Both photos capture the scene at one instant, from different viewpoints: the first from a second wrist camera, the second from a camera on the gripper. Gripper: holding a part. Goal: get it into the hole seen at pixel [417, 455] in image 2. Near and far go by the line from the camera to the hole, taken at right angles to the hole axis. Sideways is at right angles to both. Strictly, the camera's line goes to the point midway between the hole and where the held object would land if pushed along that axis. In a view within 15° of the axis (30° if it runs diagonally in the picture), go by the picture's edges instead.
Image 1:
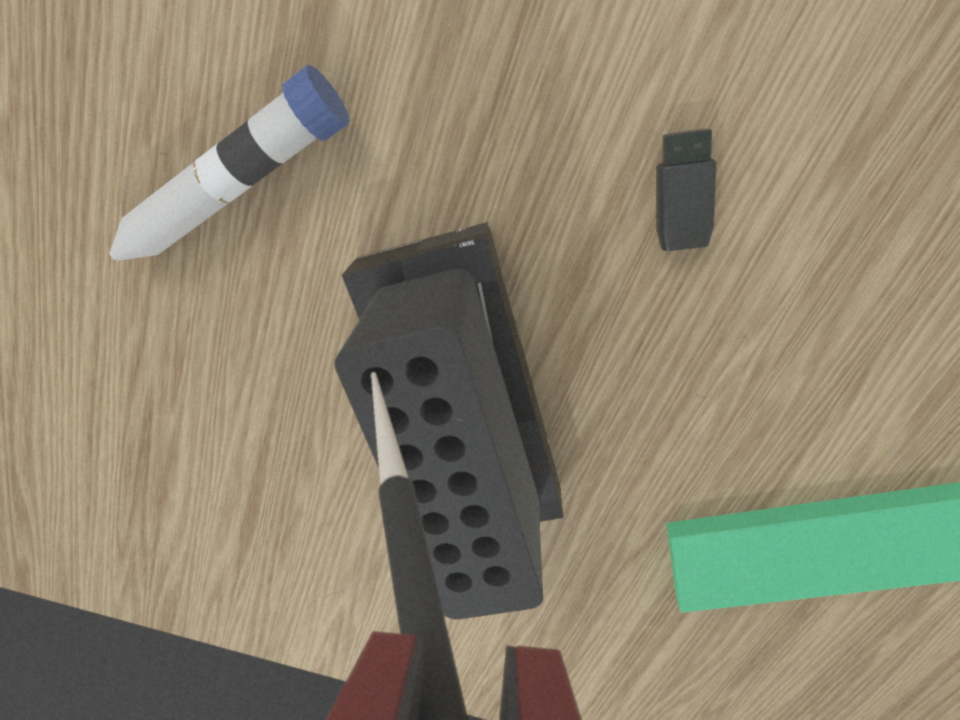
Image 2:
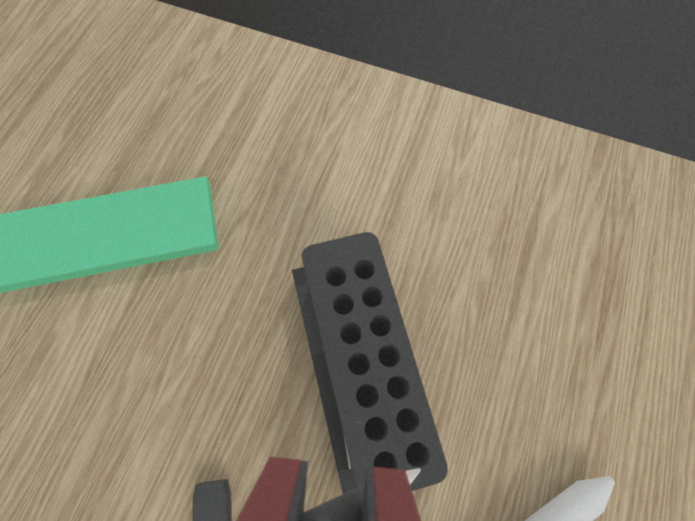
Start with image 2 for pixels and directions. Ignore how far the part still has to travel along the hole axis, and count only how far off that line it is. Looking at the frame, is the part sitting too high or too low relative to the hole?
Too low
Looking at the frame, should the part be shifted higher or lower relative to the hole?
Higher
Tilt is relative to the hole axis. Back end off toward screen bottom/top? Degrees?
Toward screen top, 2°
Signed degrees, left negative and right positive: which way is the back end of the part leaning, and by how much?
-18°
